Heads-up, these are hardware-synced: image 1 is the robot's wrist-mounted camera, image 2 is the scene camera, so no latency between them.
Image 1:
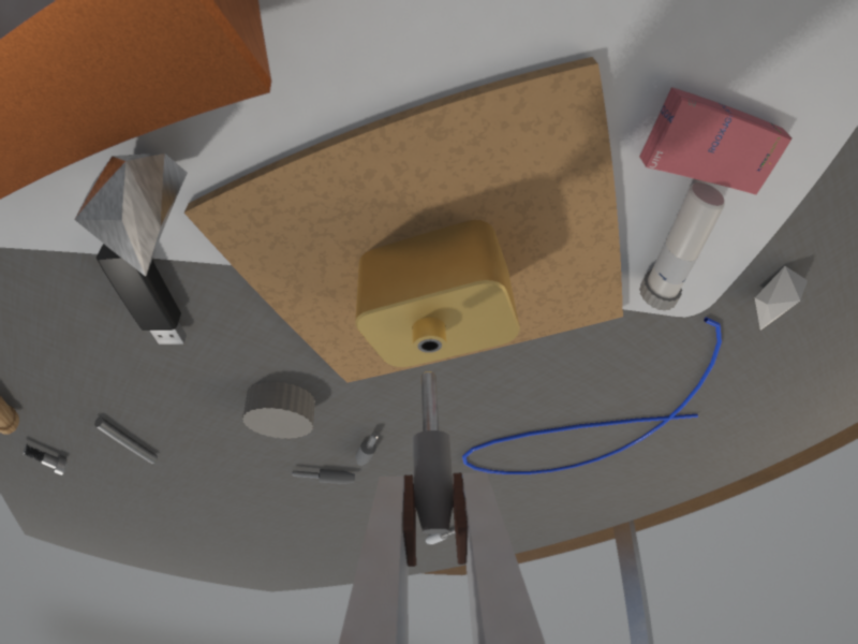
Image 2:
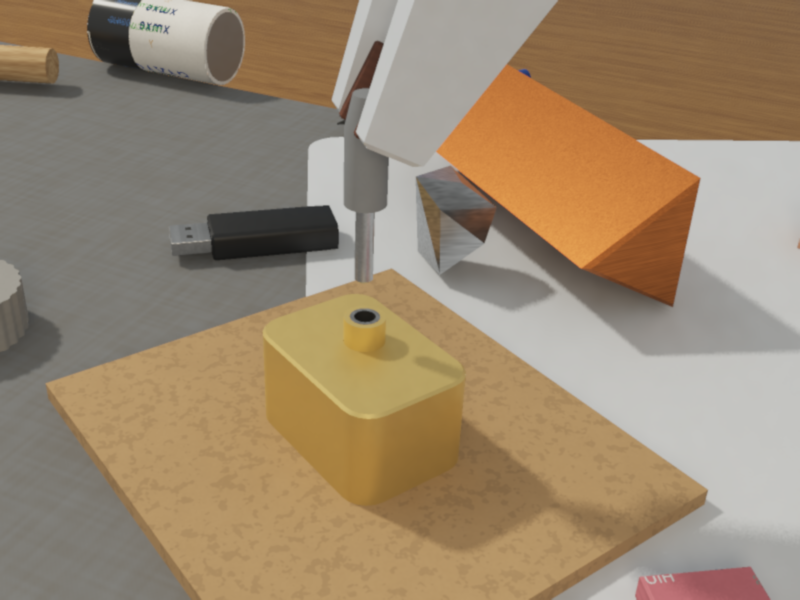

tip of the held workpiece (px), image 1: [428, 374]
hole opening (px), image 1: [429, 345]
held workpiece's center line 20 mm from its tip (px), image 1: [431, 445]
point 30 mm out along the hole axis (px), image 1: [435, 450]
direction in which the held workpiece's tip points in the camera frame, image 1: [-0.04, -0.80, 0.60]
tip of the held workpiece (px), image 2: [363, 280]
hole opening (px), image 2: [364, 316]
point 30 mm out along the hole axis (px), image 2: [368, 190]
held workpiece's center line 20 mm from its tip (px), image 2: [365, 194]
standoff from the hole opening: 9 mm
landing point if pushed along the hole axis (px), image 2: [362, 314]
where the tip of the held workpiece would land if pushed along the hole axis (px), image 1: [426, 346]
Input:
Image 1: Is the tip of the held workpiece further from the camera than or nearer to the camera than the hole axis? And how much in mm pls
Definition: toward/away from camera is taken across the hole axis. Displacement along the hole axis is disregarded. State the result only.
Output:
0 mm
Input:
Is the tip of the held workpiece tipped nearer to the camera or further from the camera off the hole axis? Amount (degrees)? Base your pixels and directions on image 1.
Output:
0°
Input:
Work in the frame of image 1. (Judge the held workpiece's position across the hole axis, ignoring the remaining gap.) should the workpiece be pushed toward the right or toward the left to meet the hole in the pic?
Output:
toward the right
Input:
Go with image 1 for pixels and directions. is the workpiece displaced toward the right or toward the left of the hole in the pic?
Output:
toward the left
